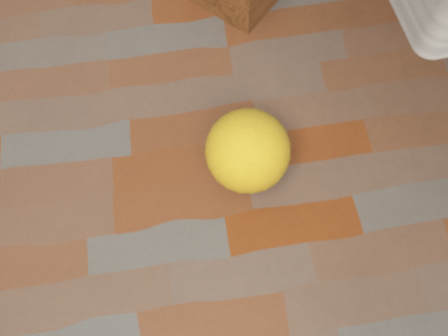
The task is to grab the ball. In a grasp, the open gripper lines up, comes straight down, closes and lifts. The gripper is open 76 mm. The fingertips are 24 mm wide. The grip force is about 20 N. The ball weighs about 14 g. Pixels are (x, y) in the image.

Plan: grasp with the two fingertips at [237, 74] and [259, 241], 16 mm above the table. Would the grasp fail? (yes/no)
no
